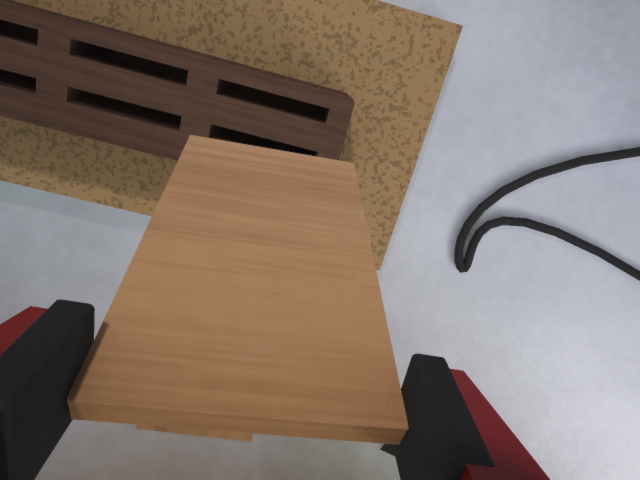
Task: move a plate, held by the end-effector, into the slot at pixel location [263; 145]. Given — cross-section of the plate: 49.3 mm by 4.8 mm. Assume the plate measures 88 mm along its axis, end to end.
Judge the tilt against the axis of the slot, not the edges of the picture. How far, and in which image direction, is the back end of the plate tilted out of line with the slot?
2° to the right

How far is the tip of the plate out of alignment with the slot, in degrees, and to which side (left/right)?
2 degrees, left

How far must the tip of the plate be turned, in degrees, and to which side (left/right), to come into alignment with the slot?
2 degrees, right

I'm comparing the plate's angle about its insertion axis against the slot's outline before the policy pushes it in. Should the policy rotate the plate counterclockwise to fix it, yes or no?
No.

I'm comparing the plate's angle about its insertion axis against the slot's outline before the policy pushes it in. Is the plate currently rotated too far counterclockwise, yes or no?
Yes.

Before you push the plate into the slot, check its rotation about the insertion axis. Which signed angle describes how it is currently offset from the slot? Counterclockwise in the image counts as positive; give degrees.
+3°

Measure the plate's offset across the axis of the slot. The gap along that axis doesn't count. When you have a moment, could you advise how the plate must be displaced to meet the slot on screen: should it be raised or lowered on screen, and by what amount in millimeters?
Lowered, 9.6 mm

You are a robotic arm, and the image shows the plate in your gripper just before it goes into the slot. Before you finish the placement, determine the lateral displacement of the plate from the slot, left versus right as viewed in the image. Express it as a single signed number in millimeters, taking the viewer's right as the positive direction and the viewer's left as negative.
+11.7 mm

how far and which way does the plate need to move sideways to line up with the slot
11.7 mm left

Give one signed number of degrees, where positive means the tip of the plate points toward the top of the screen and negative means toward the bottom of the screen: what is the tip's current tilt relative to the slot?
16
